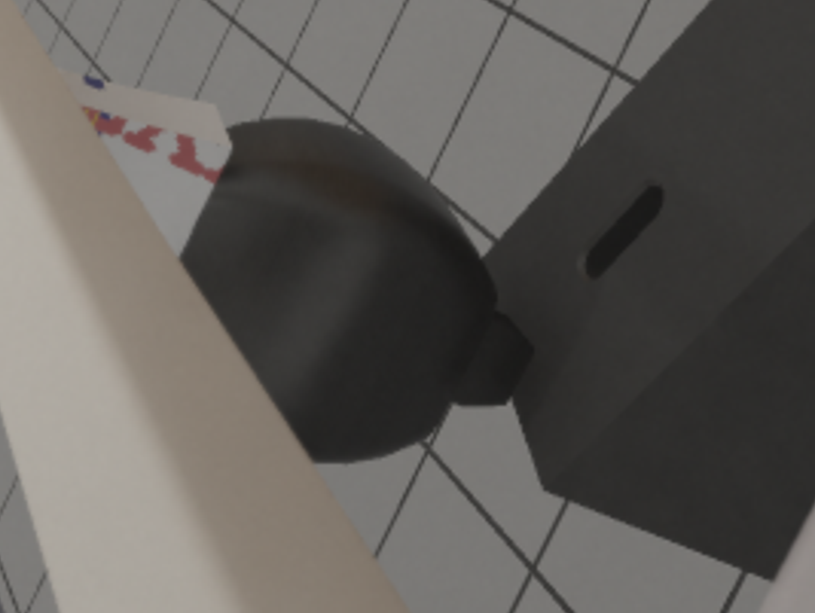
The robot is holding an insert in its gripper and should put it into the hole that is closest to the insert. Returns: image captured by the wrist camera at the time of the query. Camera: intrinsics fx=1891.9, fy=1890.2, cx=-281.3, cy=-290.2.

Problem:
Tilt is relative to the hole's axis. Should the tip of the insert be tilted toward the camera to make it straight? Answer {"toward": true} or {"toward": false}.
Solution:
{"toward": false}
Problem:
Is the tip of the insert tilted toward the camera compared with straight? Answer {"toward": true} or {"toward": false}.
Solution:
{"toward": true}
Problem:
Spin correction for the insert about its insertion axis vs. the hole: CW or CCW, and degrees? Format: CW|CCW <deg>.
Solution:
CW 17
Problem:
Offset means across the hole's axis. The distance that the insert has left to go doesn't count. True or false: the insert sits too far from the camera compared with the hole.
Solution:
True
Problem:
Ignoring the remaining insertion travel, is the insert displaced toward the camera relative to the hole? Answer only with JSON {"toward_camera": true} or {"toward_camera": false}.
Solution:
{"toward_camera": false}
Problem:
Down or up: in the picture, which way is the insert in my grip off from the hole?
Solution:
down
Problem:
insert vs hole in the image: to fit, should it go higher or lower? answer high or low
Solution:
high
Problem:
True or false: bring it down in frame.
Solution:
False
